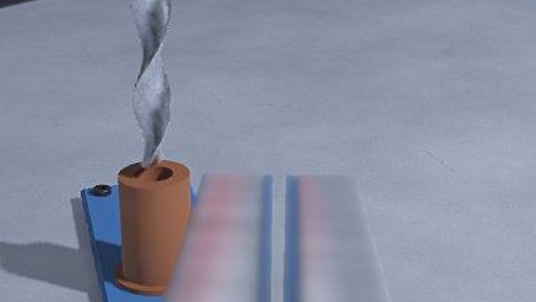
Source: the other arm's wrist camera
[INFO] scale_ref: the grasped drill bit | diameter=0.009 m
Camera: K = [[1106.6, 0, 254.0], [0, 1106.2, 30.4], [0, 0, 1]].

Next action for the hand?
It's lined up and straight, so push it straight in.
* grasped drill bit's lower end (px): (152, 160)
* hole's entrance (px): (153, 173)
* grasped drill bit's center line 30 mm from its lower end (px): (151, 36)
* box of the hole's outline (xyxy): [133, 166, 173, 181]
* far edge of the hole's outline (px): (153, 166)
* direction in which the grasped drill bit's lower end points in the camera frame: [-0.01, 0.96, 0.28]
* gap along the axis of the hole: 0.33 cm
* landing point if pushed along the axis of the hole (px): (153, 173)
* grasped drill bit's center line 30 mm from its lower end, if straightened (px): (146, 36)
